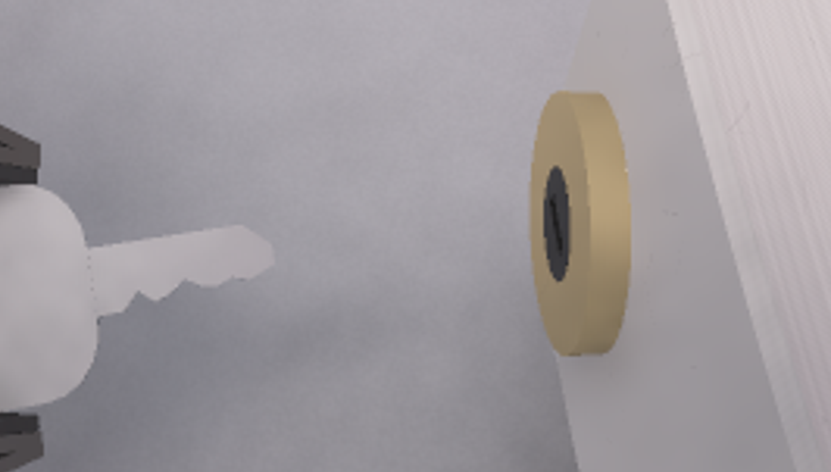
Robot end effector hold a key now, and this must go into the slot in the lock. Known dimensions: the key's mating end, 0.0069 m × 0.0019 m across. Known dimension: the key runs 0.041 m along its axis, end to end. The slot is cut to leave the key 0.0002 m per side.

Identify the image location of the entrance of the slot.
(556, 224)
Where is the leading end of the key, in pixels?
(272, 254)
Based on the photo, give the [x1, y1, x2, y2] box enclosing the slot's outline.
[550, 191, 563, 257]
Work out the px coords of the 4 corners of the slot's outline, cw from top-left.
(553, 191), (563, 246), (559, 257), (550, 203)
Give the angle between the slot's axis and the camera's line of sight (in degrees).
77°
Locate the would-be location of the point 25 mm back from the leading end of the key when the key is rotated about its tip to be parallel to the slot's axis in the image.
(46, 261)
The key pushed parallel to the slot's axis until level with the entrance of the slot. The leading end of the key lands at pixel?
(559, 245)
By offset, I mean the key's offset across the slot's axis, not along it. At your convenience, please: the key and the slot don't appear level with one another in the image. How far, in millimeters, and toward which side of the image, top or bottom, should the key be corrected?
Toward the top, 2 mm
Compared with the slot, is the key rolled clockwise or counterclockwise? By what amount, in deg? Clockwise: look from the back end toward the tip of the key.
clockwise, 30°
